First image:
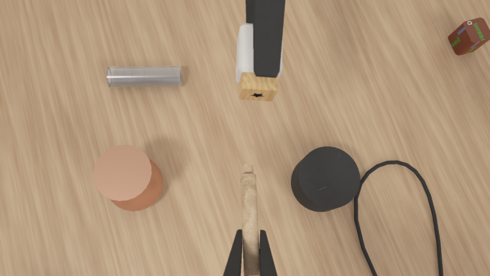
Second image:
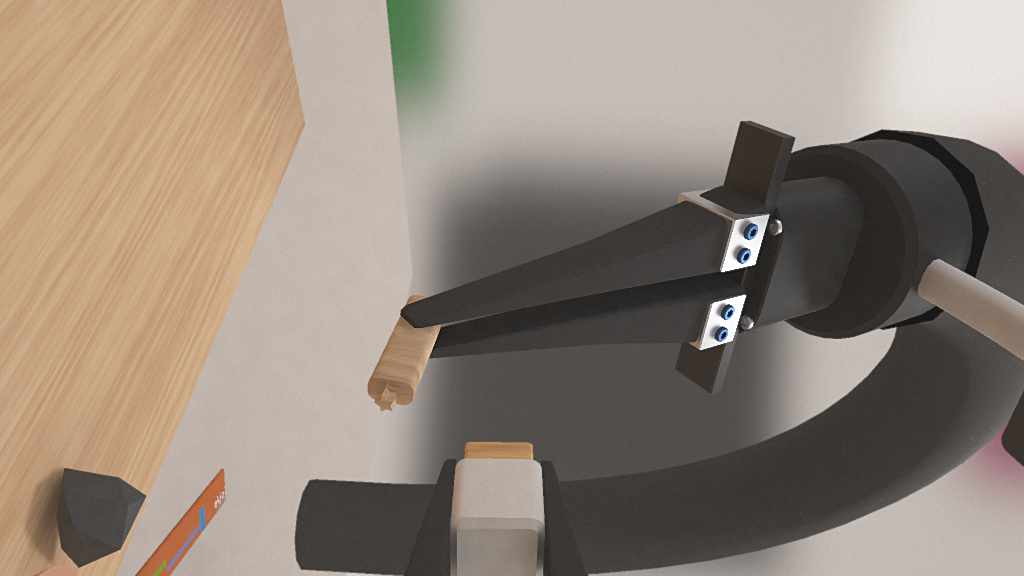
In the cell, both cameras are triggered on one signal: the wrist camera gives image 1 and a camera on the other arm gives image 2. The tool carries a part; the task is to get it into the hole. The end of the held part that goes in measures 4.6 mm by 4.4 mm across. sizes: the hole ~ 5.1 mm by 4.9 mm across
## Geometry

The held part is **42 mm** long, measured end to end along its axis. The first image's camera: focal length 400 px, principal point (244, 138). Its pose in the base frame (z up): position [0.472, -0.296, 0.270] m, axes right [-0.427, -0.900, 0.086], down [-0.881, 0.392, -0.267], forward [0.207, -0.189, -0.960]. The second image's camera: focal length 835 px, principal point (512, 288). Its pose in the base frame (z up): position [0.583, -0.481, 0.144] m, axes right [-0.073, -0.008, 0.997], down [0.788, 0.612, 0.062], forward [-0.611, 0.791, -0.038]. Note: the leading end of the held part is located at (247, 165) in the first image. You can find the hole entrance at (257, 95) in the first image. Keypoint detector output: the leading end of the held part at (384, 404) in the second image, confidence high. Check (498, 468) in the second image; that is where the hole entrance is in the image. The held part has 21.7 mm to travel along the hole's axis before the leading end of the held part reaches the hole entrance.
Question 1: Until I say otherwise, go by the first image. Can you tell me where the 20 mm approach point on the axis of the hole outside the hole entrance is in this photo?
(255, 150)
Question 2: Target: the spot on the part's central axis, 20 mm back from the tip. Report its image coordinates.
(249, 214)
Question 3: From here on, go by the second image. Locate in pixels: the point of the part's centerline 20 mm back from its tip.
(406, 354)
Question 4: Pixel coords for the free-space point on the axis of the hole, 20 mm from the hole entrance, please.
(499, 410)
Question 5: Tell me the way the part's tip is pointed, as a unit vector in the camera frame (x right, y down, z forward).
[-0.13, 0.47, -0.87]
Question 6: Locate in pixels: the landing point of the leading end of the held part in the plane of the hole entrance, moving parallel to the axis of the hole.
(369, 467)
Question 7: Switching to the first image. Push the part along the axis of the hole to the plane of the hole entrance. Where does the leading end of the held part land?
(249, 113)
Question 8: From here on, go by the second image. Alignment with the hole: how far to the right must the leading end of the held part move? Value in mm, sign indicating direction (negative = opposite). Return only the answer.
25
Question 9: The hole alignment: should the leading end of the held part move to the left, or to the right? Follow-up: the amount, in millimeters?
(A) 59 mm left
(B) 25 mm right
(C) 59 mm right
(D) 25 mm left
B
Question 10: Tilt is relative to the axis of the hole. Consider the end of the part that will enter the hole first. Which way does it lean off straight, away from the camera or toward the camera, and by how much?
Away from the camera, 4°
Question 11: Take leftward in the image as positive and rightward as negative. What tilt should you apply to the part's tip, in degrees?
-7°
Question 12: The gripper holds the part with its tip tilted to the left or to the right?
The tip is tilted to the left.
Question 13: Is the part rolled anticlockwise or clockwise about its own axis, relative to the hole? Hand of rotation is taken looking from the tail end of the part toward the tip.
Anticlockwise
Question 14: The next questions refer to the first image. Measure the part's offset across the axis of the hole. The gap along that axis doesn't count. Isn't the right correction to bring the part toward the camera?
Yes
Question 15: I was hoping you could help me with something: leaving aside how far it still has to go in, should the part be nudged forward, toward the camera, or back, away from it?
forward
